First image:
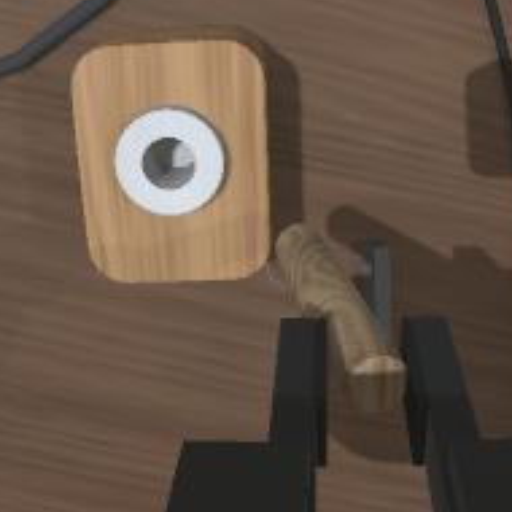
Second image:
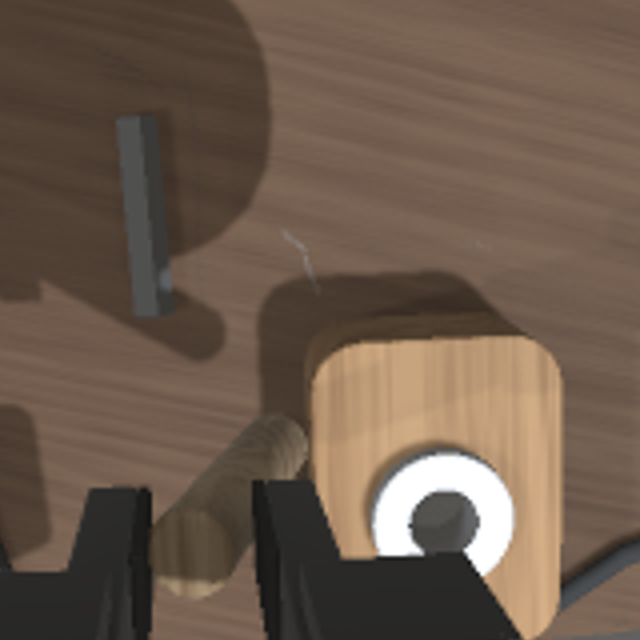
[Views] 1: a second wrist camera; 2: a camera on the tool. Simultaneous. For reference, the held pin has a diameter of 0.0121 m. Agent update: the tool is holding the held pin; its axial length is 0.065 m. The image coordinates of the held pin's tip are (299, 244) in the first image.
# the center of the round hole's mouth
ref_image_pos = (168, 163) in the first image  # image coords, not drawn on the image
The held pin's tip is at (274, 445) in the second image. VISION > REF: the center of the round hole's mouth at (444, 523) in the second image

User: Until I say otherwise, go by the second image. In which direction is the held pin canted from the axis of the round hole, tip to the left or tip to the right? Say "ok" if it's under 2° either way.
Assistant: Right
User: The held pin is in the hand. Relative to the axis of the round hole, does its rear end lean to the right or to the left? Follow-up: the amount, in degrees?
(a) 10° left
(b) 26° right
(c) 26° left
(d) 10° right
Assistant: a
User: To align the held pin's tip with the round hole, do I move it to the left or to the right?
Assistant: Right
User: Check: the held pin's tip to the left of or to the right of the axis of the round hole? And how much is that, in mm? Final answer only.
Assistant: 26.1 mm left
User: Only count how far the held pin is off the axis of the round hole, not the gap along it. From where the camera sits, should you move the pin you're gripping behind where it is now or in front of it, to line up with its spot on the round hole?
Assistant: Behind
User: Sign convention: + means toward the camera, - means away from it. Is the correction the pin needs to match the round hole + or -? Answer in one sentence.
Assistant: The correction is -.
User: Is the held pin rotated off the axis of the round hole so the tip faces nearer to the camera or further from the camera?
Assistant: Further
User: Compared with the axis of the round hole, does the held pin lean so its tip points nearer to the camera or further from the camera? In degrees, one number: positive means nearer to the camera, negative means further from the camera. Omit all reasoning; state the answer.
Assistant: -4
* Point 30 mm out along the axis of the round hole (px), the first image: (152, 204)
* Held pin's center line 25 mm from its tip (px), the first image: (323, 289)
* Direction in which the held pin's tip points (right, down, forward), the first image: [-0.24, -0.35, 0.90]
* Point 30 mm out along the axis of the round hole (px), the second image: (469, 576)
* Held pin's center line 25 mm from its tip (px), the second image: (248, 479)
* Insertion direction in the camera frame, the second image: [0.02, -0.14, 0.99]
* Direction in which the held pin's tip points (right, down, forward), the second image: [0.20, -0.12, 0.97]
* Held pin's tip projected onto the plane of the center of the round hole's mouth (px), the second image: (274, 434)
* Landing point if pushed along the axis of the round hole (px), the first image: (298, 231)
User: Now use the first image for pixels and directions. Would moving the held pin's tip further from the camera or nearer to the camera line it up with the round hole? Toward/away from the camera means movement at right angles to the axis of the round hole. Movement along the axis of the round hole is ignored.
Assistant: Nearer
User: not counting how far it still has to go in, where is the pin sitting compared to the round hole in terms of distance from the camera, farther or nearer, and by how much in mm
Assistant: farther, 13.9 mm
